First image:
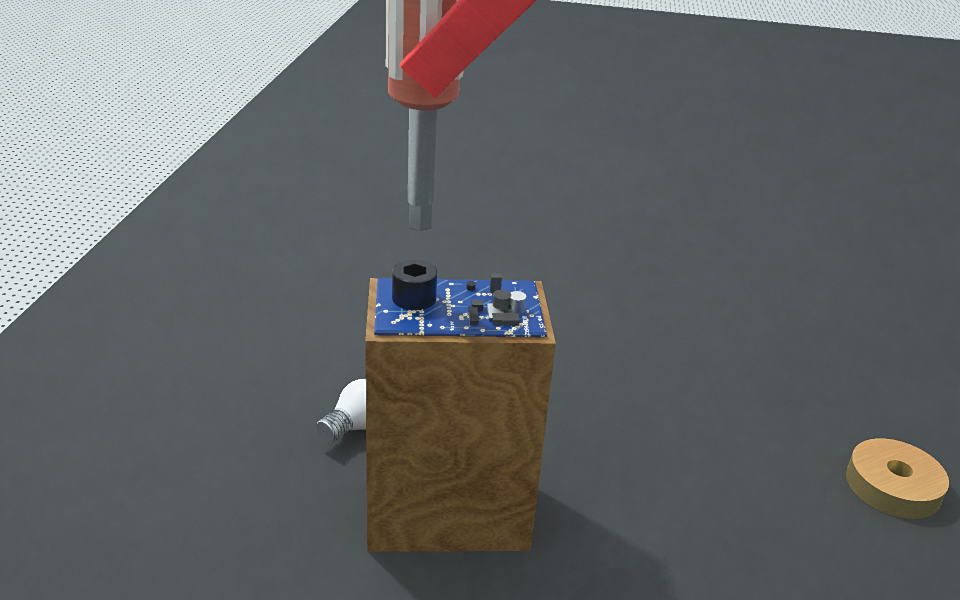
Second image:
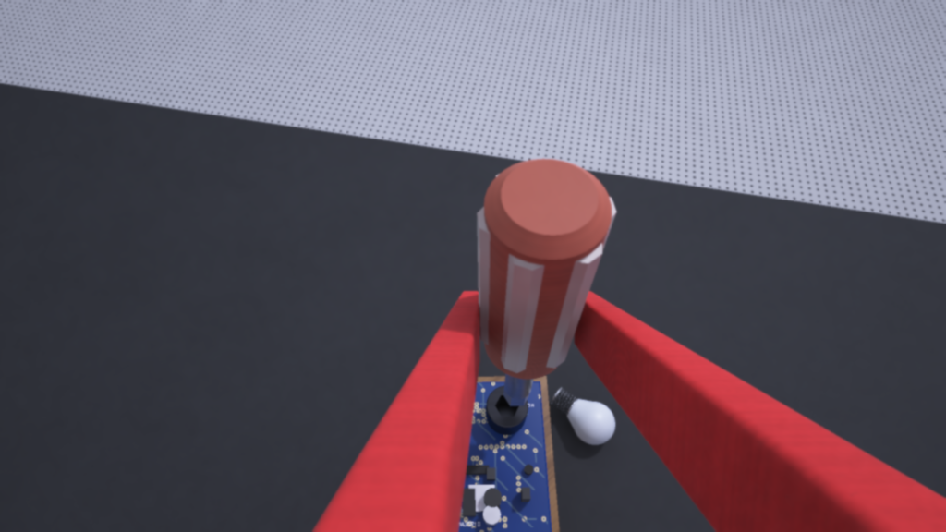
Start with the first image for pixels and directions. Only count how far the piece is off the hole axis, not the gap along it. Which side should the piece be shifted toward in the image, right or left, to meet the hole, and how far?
Left, 1 mm
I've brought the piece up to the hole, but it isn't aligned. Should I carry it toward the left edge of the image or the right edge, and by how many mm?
The left edge, 1 mm
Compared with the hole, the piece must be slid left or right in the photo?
Left
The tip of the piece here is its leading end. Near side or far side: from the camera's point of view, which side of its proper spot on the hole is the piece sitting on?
Far side
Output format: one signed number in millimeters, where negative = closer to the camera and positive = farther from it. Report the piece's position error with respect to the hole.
2
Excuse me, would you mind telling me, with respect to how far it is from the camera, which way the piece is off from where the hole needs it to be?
Too far from the camera
